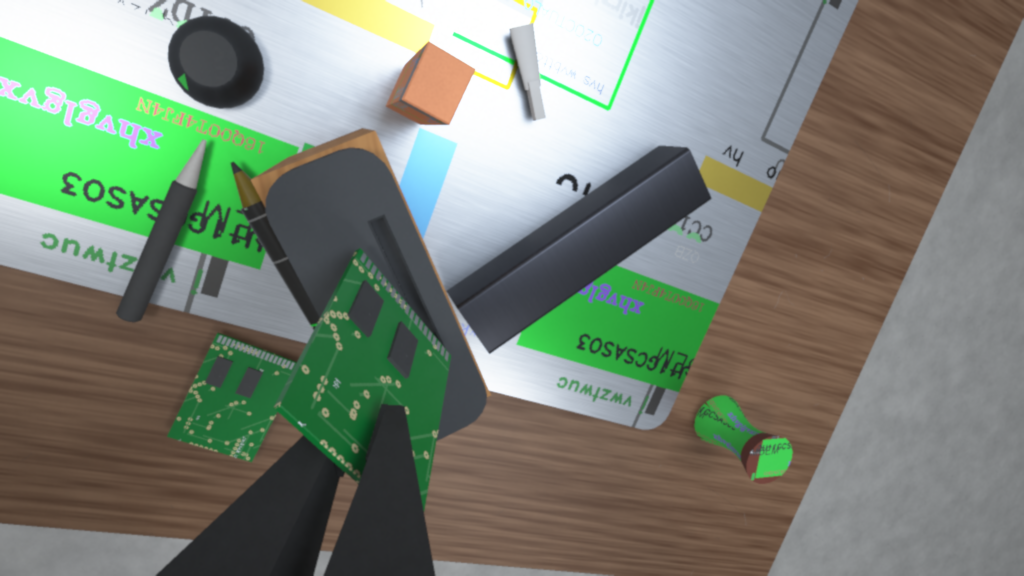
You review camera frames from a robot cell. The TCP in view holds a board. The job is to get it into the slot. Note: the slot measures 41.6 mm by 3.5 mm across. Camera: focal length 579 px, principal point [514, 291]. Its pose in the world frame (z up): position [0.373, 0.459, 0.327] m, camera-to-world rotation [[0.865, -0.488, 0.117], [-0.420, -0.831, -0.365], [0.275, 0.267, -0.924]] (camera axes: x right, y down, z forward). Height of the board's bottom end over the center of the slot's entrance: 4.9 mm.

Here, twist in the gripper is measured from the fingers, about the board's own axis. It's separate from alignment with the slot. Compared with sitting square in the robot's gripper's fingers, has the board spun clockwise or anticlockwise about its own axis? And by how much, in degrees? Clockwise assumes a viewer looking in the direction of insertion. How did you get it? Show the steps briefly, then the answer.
Across its leading end, its midline runs from [358, 249] to [448, 356]
Square in the fingers, that would run from [398, 239] to [412, 363]
So it's rolled about 32° anticlockwise
Answer: 32° anticlockwise

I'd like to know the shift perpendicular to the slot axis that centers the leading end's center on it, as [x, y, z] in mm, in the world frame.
[2.5, 2.0, 0.0]

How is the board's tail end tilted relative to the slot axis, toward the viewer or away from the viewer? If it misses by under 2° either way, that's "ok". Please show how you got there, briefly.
Leading end at [406, 305]
50 mm back along its center line: [360, 449]
If it were straight, that would be at [433, 383]
The difference has a component of 44.3 px away from the viewer
At about 4.73 px/mm, that's 44.3 / 4.73 = 9.4 mm
Its tail end leans asin(9.4 / 50) = 11° that way, so its leading end points toward the viewer
Answer: away

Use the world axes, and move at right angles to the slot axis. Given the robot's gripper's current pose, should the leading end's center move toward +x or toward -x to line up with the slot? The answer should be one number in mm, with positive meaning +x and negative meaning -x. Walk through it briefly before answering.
Move to the right ≈ 2.2 mm, along [0.99, -0.16, 0.00]
Move away from the viewer ≈ -2.3 mm, along [-0.16, -0.99, 0.00]
x: 2.2 × 0.99 + -2.3 × -0.16 = 2.5 mm
Answer: 2.5

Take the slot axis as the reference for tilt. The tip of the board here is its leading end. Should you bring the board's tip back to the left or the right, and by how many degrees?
The left, 20°

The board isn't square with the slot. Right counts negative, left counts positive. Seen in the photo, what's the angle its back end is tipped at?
20°

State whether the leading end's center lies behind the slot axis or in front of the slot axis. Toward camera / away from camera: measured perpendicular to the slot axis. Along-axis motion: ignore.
behind

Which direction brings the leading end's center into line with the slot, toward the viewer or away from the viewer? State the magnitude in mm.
2.3 mm toward

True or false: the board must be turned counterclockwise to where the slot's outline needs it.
False

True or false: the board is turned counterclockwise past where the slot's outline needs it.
True

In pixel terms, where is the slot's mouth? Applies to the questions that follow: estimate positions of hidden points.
[409, 290]

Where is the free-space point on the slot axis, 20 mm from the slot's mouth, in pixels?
[418, 312]

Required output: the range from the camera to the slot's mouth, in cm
16.0 cm

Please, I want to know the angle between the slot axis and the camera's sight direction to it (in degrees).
17

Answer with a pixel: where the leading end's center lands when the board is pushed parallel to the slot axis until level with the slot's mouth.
[404, 300]
